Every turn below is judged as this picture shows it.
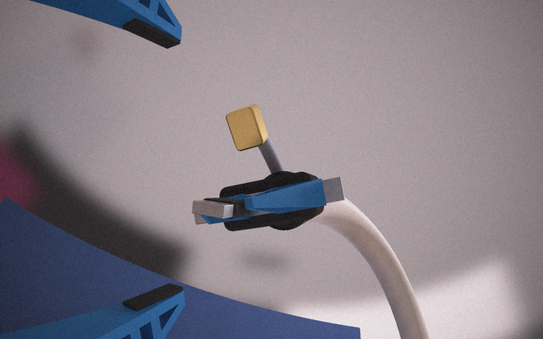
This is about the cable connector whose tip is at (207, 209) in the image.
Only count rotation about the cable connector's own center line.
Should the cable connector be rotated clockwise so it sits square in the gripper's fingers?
No
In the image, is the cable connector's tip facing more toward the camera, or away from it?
Toward
